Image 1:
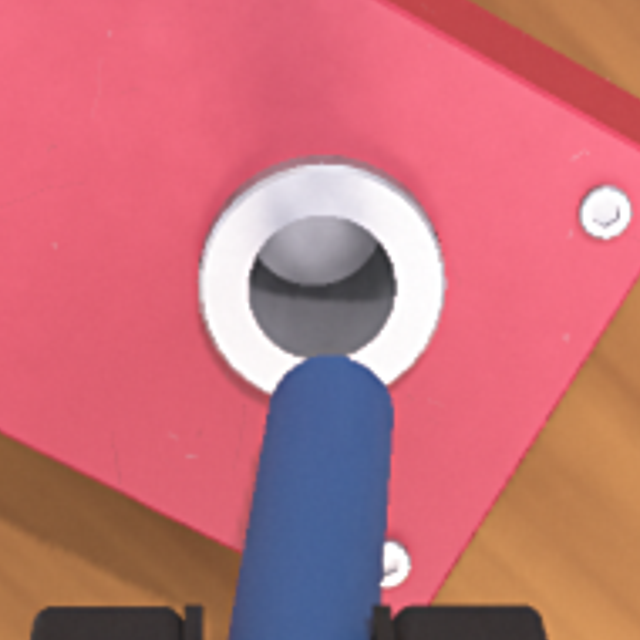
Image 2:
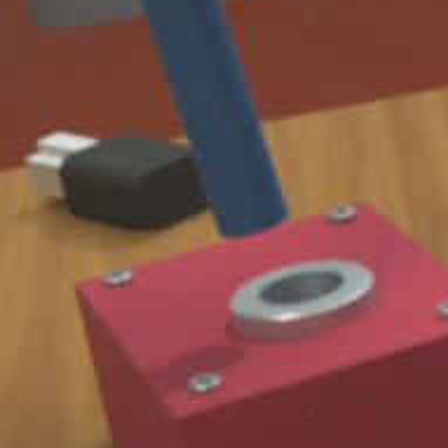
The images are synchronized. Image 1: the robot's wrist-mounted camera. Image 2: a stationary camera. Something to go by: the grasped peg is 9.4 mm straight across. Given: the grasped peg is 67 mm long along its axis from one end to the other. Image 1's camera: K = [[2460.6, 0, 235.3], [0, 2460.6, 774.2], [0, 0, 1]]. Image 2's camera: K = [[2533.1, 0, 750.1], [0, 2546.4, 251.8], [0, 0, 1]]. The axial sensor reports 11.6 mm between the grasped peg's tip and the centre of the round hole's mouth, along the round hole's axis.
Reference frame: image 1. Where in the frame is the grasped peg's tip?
[330, 413]
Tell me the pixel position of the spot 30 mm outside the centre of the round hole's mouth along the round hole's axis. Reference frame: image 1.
[336, 421]
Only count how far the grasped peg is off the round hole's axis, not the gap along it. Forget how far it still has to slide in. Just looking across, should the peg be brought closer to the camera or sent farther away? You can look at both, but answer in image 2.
farther away
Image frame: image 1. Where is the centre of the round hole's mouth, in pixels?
[322, 289]
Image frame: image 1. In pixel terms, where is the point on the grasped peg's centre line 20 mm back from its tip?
[316, 530]
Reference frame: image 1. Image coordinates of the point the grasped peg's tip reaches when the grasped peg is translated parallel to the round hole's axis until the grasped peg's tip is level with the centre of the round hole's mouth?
[325, 363]
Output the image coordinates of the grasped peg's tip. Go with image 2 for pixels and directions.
[254, 223]
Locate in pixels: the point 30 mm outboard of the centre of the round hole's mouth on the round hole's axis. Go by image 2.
[256, 74]
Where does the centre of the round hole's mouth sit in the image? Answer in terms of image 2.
[301, 287]
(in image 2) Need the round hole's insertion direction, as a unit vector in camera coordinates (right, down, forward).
[0.13, 0.92, 0.36]
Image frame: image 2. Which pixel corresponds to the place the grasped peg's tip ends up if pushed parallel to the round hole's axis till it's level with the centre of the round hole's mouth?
[271, 305]
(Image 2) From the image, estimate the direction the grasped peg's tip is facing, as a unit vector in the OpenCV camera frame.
[0.23, 0.90, 0.36]
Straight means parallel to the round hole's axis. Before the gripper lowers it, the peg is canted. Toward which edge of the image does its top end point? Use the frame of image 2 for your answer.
Left
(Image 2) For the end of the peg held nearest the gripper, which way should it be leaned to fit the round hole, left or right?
right
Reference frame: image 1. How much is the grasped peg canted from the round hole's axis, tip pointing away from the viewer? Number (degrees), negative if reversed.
-3
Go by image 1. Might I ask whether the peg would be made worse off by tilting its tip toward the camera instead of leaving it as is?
Yes
